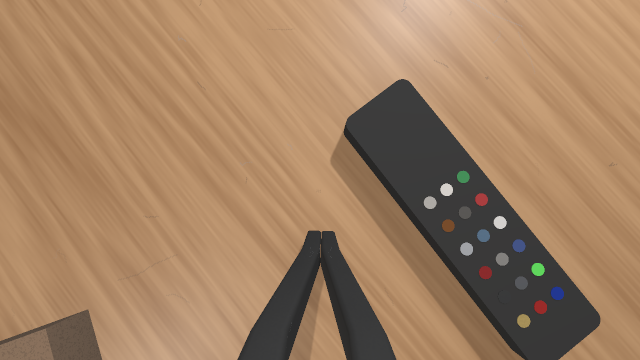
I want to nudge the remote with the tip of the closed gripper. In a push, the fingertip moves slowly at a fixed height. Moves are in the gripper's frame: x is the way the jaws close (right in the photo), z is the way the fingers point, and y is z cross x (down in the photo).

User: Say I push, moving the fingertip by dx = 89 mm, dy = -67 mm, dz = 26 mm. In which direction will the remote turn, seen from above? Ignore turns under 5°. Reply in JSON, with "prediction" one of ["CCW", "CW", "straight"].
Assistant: {"prediction": "CW"}

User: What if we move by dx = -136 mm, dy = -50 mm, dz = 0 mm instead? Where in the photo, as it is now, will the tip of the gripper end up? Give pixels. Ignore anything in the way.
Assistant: (76, 151)
